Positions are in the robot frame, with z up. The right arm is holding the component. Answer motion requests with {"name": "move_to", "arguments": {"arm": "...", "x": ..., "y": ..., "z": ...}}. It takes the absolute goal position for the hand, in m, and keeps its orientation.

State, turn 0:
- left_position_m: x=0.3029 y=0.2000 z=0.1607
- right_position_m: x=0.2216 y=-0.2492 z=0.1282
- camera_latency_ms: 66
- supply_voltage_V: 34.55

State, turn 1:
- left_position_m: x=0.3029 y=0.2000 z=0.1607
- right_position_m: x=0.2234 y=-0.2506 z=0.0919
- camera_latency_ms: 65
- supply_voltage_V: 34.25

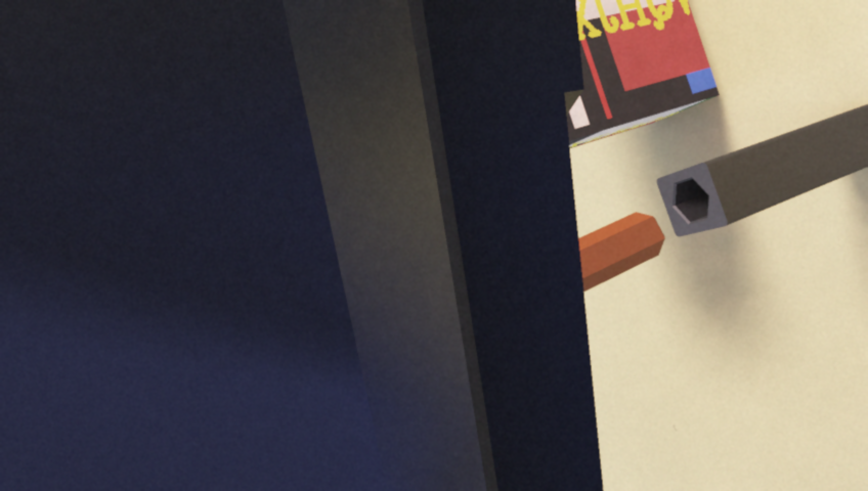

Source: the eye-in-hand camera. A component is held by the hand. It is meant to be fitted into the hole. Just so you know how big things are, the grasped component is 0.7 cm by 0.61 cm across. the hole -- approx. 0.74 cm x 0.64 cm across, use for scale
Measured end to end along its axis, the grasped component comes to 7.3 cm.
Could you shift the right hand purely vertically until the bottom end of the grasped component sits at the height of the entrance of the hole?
{"name": "move_to", "arguments": {"arm": "right", "x": 0.2234, "y": -0.2506, "z": 0.0789}}
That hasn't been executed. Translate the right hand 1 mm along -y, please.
{"name": "move_to", "arguments": {"arm": "right", "x": 0.2234, "y": -0.2516, "z": 0.0919}}
